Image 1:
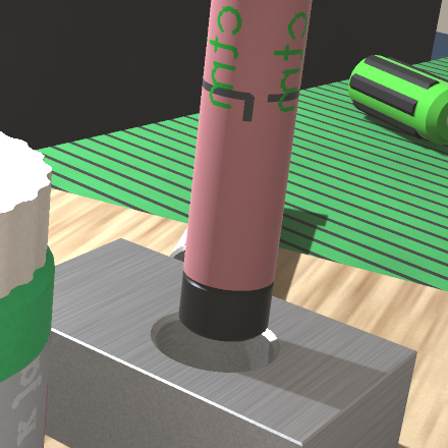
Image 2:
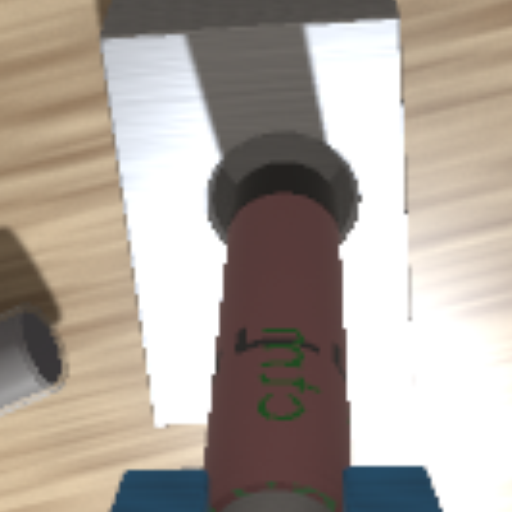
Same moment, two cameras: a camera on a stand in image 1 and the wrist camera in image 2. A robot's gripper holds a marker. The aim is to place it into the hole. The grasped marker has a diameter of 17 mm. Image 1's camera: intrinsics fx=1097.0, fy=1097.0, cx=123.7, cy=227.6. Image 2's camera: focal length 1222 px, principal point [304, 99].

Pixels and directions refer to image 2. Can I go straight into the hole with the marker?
Yes. It's lined up and straight, so push it straight in.
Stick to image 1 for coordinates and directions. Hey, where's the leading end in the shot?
[222, 324]
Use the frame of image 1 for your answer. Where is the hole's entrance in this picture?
[215, 339]
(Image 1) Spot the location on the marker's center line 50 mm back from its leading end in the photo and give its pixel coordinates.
[253, 64]
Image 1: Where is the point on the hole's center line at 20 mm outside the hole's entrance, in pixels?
[227, 244]
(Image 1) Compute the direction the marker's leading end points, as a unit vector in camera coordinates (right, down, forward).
[-0.08, 0.94, 0.34]
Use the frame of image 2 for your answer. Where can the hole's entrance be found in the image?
[283, 201]
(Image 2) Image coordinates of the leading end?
[284, 206]
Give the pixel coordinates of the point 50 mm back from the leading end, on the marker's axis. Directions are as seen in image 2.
[279, 417]
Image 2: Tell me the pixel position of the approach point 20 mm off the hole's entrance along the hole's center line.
[284, 267]
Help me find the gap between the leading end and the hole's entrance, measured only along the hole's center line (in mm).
3.9 mm
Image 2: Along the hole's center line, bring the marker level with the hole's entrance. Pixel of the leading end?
[284, 194]
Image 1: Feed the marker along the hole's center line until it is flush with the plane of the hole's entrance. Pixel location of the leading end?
[220, 342]
